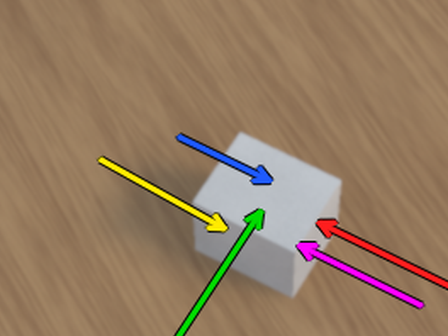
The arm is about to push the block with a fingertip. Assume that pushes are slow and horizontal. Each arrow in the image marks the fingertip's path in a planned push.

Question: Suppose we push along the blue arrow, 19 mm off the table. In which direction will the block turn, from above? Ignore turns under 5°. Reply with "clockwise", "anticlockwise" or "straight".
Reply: clockwise
